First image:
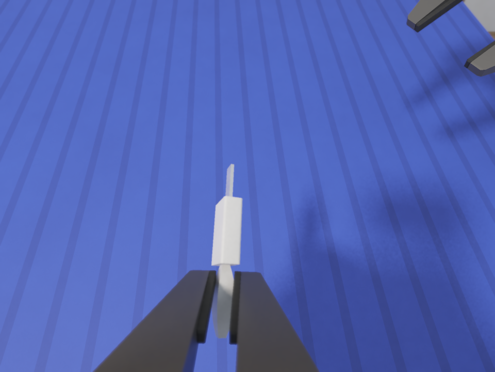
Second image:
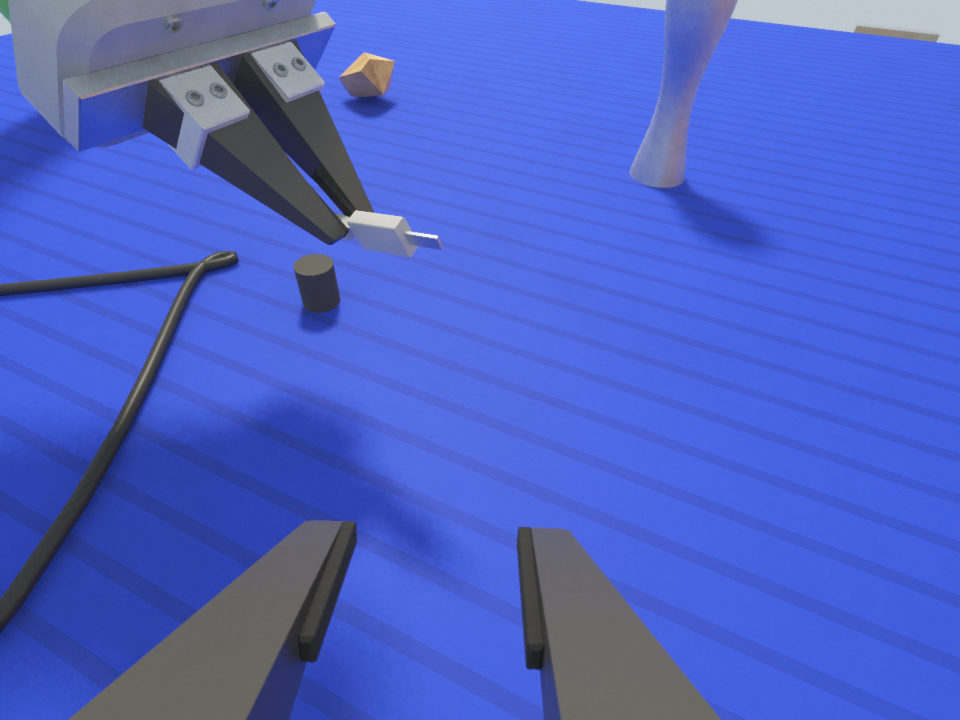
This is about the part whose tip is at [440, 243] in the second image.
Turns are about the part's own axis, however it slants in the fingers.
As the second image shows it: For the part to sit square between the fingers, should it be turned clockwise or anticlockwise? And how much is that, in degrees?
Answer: 19° clockwise
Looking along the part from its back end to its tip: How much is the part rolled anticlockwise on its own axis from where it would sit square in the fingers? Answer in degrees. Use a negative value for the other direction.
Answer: -19
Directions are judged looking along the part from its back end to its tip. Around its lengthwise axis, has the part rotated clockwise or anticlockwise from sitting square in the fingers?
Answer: Clockwise
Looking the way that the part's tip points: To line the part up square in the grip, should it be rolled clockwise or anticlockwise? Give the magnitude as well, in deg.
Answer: 19° anticlockwise
